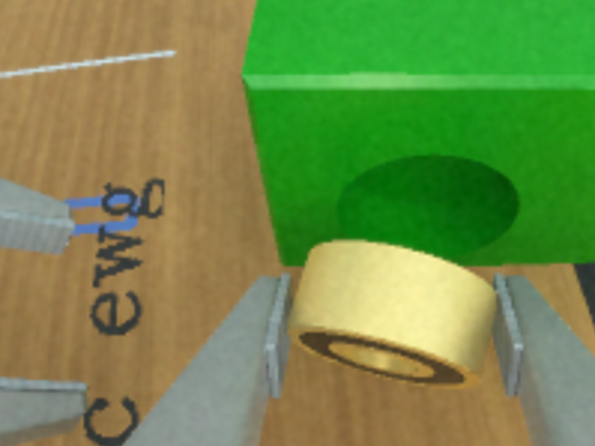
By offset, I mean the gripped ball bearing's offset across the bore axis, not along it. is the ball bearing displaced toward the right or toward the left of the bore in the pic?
toward the left

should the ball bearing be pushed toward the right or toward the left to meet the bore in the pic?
toward the right

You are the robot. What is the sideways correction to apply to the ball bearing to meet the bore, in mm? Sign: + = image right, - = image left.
+6.6 mm

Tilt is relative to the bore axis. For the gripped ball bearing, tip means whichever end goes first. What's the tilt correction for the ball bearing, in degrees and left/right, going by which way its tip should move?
16° left

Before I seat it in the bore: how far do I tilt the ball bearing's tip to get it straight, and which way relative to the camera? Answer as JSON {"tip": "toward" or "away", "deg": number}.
{"tip": "away", "deg": 11}

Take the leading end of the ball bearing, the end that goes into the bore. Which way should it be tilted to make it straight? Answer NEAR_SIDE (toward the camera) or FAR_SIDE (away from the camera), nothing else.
FAR_SIDE

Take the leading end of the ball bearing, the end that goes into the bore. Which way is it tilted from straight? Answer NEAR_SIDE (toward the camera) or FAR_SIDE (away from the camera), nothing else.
NEAR_SIDE
